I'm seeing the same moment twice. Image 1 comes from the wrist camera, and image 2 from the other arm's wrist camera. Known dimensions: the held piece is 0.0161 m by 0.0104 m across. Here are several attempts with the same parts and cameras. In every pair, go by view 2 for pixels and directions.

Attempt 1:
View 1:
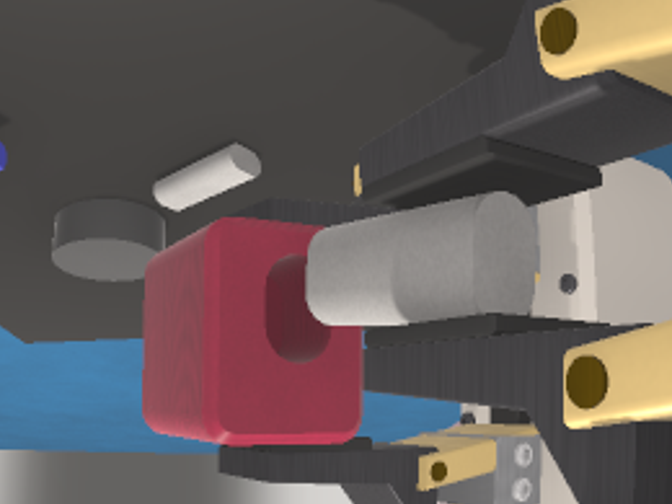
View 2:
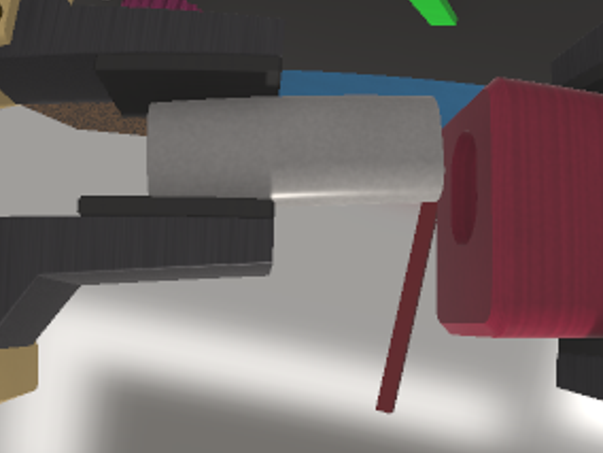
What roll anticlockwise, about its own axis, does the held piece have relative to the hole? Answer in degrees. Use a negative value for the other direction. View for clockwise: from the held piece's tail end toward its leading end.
0
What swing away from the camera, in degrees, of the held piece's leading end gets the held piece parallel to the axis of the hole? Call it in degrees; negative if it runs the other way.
-1
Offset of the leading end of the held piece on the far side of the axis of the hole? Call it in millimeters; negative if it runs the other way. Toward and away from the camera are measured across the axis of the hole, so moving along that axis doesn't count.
-2.0
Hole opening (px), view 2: (463, 188)
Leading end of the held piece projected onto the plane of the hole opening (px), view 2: (470, 152)
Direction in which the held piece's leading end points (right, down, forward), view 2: [0.97, -0.06, 0.22]

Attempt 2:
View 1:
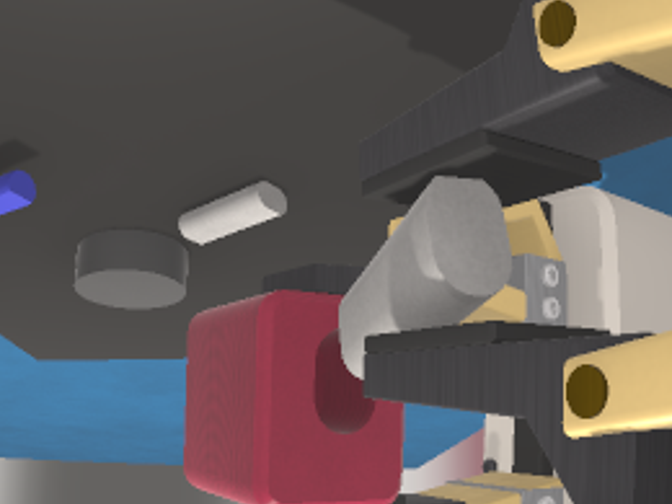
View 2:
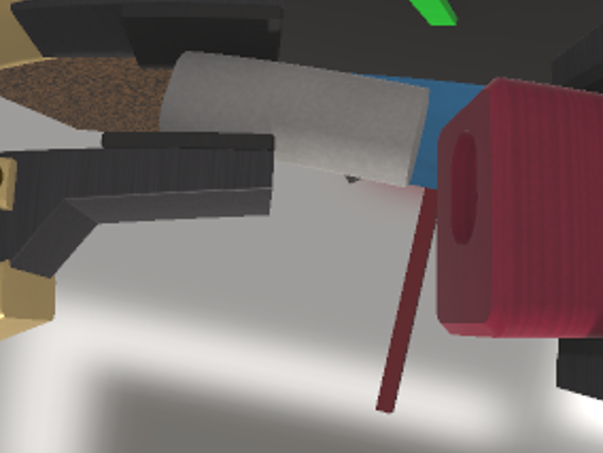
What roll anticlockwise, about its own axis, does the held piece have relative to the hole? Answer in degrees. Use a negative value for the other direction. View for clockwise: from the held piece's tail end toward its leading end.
1
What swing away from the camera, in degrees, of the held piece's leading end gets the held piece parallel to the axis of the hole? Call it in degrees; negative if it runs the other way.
19
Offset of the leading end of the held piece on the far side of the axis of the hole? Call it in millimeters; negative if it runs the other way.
2.0
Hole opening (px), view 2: (463, 188)
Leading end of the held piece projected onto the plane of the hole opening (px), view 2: (462, 141)
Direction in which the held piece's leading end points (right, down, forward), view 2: [0.97, 0.23, -0.06]

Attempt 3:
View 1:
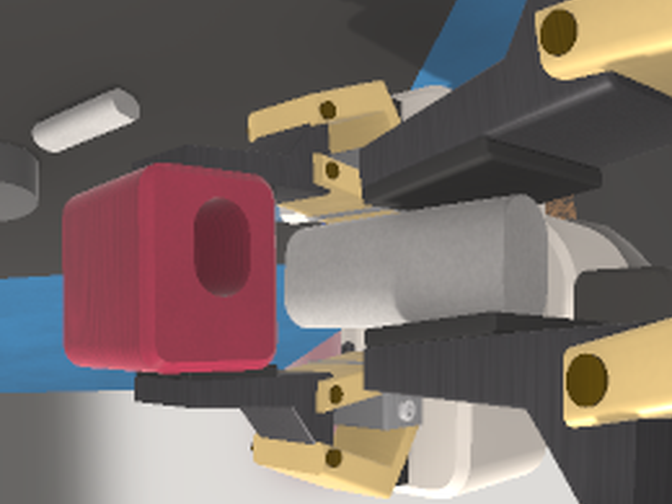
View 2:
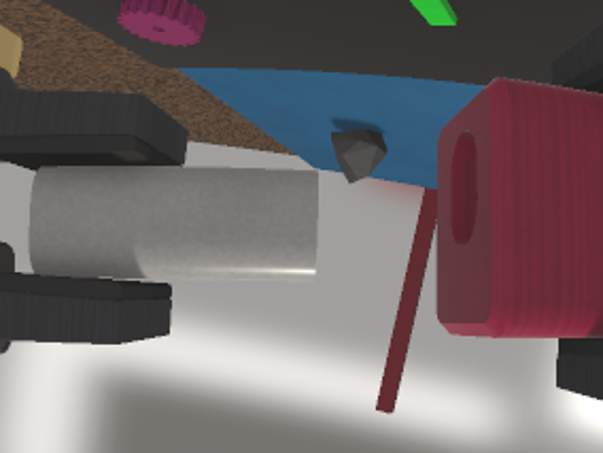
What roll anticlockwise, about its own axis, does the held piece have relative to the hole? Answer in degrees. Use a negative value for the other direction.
-5
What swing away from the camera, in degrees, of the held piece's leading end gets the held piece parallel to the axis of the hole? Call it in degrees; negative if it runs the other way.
0
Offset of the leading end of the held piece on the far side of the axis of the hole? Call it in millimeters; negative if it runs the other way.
-2.2
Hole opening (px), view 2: (463, 188)
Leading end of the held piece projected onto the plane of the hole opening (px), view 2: (465, 232)
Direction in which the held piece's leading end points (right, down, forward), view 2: [0.98, 0.02, 0.22]

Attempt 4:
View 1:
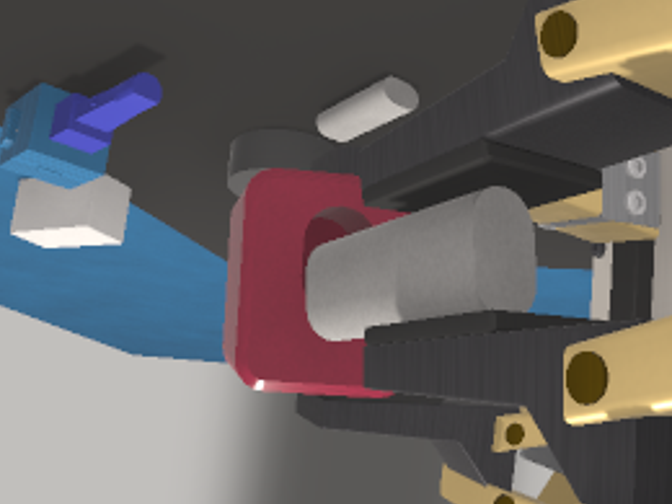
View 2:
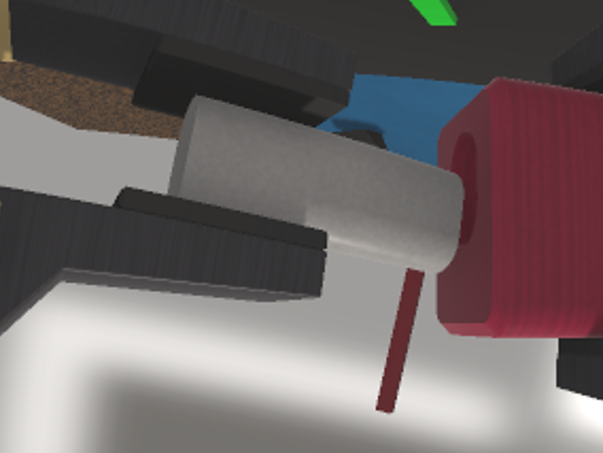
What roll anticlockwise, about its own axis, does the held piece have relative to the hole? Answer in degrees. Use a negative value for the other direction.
2
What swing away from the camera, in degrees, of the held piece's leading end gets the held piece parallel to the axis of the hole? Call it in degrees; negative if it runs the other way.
-17
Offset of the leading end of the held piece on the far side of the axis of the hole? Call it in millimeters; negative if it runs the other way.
0.2
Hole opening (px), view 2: (463, 188)
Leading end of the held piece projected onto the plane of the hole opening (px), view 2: (460, 223)
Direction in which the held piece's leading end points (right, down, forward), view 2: [0.85, 0.15, 0.51]
